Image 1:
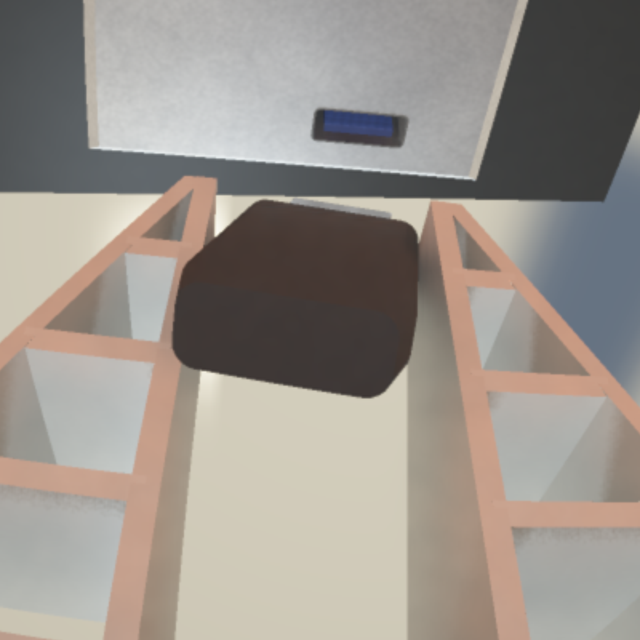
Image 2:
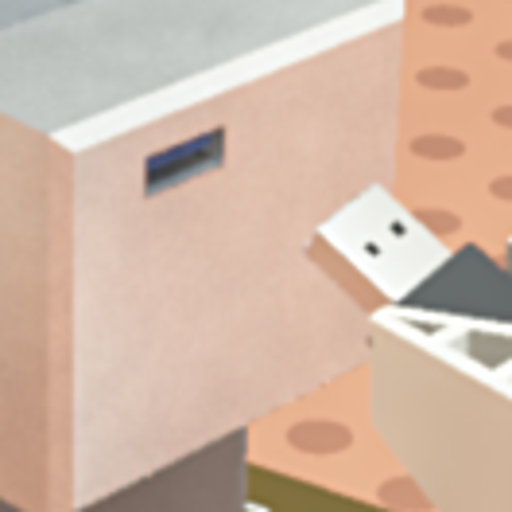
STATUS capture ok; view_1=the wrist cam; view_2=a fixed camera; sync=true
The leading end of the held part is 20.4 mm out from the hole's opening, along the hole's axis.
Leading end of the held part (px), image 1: (339, 222)
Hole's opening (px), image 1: (359, 128)
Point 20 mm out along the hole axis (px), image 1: (367, 225)
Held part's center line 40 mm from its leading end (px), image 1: (292, 321)
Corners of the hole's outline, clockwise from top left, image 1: (316, 109), (407, 117), (401, 146), (312, 138)
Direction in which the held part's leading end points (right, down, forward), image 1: [0.04, -0.18, 0.98]
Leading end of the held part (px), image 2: (338, 216)
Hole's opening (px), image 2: (185, 161)
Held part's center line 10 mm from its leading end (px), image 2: (404, 278)
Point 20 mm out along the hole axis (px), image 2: (314, 221)
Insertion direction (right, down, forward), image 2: [-0.74, -0.34, 0.58]
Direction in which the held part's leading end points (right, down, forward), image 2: [-0.73, -0.67, 0.14]
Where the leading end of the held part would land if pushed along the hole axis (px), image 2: (206, 155)
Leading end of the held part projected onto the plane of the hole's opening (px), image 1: (335, 123)
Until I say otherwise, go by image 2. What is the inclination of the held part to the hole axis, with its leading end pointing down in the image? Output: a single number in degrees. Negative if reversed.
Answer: -18
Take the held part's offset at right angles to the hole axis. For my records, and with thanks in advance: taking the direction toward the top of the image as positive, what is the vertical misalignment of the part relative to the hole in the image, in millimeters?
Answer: +2 mm
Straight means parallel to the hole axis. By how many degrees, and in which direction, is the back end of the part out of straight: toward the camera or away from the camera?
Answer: 27°, away from the camera
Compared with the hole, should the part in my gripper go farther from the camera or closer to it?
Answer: It should go closer to the camera.
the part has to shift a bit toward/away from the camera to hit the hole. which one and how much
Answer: toward, 3 mm
